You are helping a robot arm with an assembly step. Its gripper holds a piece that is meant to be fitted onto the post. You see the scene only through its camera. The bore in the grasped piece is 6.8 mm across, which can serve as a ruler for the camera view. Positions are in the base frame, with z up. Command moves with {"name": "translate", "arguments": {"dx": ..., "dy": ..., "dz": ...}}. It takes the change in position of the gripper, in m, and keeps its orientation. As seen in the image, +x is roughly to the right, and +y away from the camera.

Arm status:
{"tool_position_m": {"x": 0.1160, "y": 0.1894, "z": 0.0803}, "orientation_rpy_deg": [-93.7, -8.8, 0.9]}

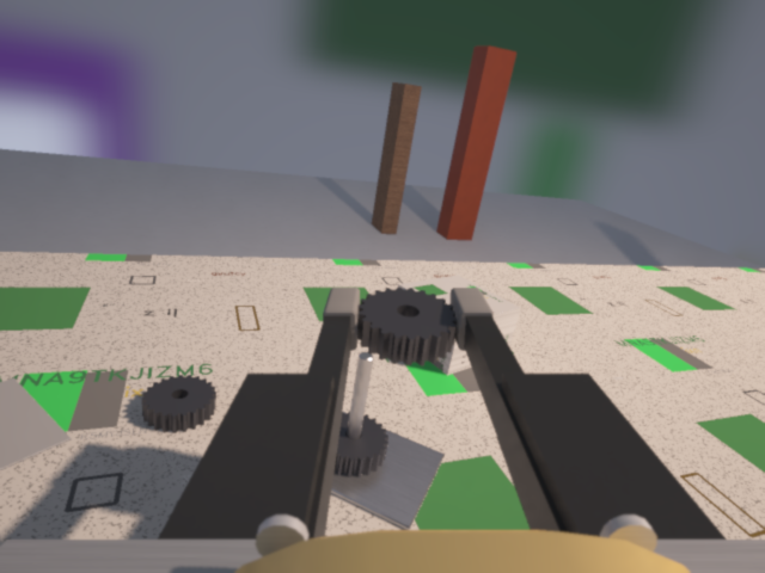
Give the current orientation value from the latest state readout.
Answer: [-93.7, -8.8, 0.9]
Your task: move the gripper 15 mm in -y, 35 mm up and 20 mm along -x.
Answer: {"name": "translate", "arguments": {"dx": -0.0200, "dy": -0.0150, "dz": 0.0350}}
